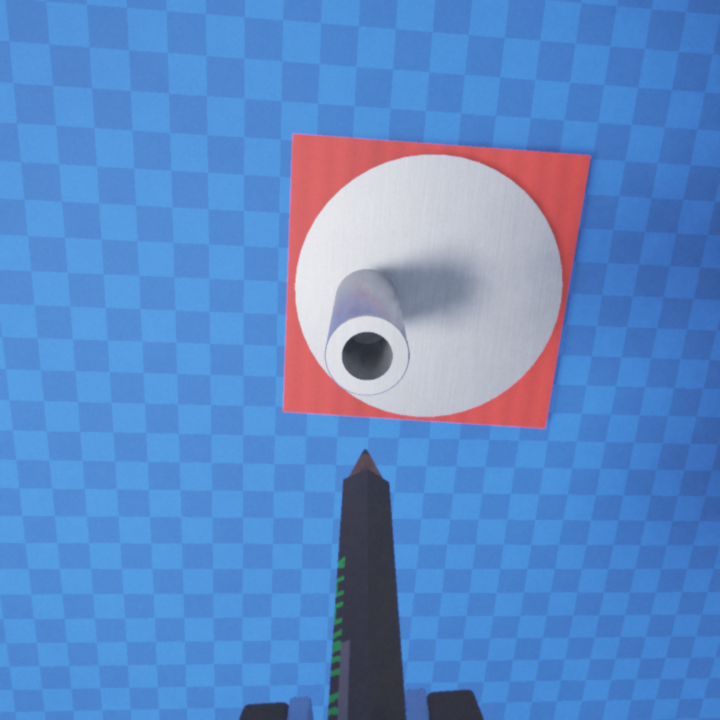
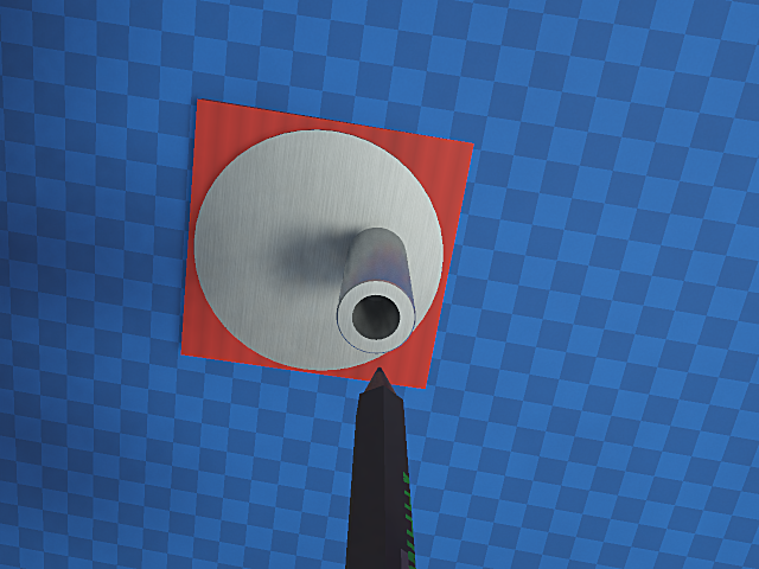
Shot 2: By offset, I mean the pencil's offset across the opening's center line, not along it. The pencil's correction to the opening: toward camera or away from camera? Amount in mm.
Away from camera, 5.1 mm.

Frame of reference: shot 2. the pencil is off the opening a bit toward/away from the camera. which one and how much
toward, 5.1 mm

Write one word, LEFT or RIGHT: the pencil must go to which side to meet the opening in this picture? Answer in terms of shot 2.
LEFT

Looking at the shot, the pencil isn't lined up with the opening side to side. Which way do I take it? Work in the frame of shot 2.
Left
